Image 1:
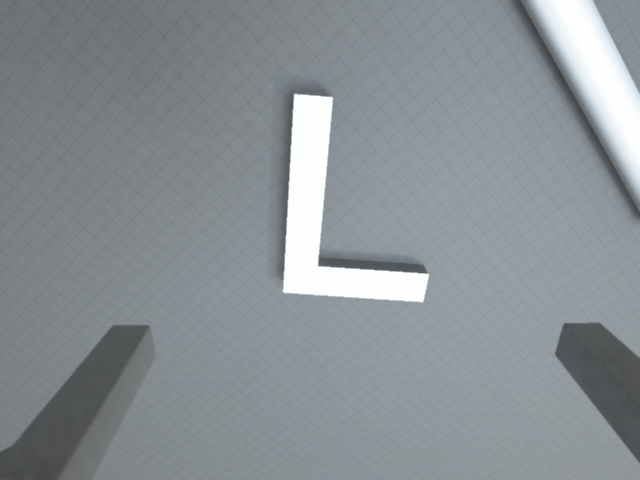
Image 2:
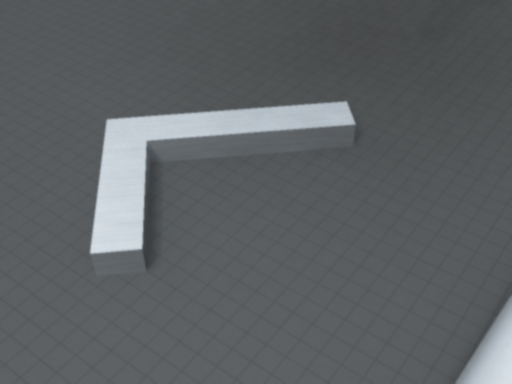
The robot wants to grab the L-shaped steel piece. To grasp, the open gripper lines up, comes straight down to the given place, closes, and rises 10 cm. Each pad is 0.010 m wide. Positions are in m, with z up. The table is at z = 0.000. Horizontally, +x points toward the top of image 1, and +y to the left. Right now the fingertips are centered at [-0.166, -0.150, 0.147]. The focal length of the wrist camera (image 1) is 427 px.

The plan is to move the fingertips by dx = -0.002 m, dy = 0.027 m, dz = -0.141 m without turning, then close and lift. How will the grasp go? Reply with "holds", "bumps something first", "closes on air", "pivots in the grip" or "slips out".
holds

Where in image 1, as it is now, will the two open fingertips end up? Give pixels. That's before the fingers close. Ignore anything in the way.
[195, 181] and [375, 181]

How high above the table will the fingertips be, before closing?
0.006 m
